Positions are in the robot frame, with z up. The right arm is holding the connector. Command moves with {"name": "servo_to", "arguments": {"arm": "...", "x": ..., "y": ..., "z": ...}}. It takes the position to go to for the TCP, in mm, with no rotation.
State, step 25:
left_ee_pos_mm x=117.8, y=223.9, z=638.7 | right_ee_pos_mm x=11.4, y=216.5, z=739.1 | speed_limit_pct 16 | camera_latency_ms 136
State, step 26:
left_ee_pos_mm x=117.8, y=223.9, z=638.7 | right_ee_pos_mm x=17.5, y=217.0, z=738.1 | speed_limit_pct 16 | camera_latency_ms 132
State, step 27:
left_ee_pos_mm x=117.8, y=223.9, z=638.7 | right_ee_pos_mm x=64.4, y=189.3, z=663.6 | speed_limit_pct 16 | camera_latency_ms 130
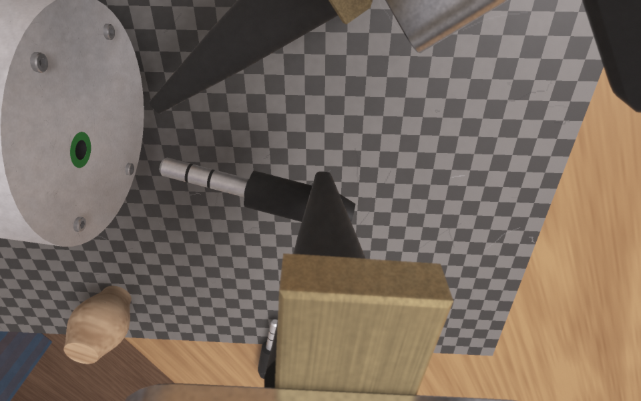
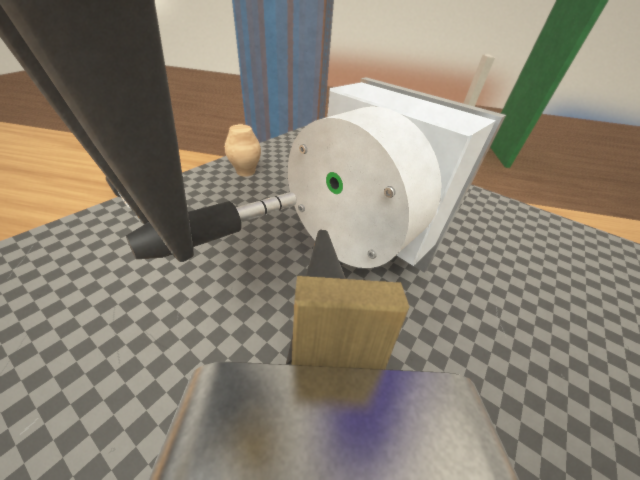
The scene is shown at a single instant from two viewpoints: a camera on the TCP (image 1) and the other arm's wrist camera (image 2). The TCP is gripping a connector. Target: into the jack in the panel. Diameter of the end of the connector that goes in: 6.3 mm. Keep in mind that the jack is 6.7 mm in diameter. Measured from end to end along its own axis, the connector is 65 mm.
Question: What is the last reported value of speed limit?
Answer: 16%

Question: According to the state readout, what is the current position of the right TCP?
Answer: x=64.4, y=189.3, z=663.6

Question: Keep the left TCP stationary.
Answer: {"name": "servo_to", "arguments": {"arm": "left", "x": 117.8, "y": 223.9, "z": 638.7}}
